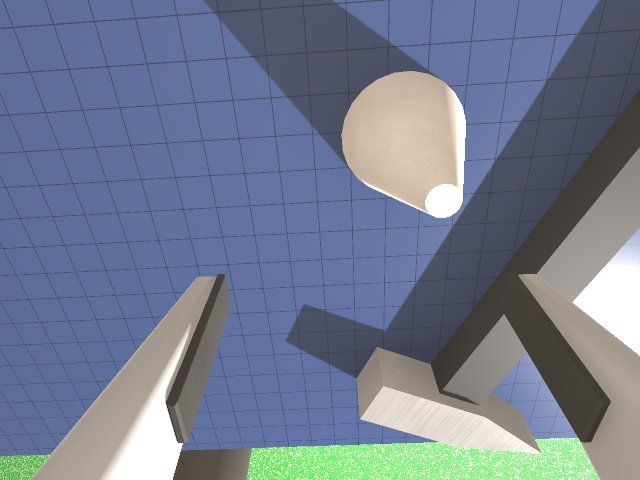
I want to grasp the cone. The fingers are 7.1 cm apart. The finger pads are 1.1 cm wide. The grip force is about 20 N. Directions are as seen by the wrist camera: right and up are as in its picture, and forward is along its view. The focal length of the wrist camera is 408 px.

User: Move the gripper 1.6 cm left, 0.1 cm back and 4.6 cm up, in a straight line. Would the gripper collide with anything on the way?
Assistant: No.

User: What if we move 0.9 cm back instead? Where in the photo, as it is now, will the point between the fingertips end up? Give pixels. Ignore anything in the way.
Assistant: [369, 294]

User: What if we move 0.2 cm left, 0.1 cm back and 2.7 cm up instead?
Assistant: [359, 183]
